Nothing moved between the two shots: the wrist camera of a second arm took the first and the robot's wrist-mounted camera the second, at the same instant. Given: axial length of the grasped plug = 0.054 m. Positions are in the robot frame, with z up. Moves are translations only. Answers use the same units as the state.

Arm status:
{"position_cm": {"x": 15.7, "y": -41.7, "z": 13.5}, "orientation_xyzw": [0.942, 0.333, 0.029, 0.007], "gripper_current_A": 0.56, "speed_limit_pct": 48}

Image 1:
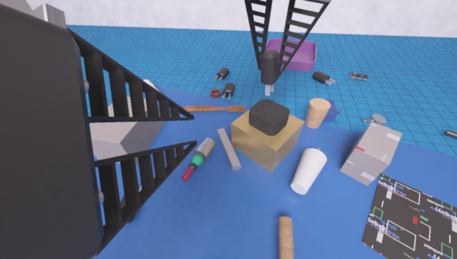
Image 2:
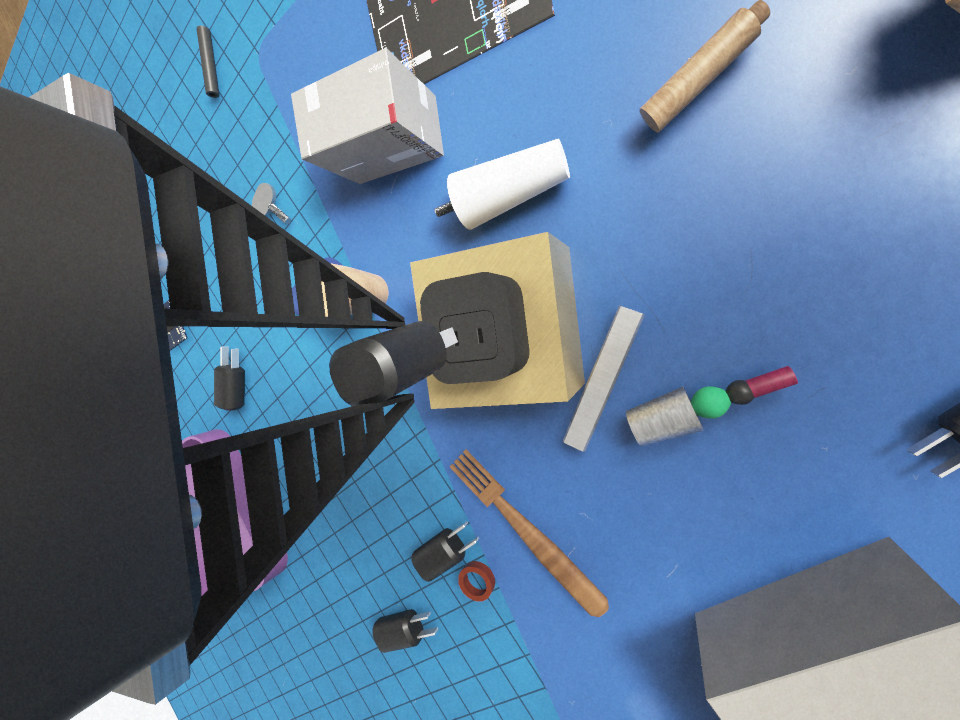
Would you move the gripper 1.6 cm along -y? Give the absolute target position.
{"x": 15.7, "y": -43.3, "z": 13.5}

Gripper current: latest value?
0.56 A
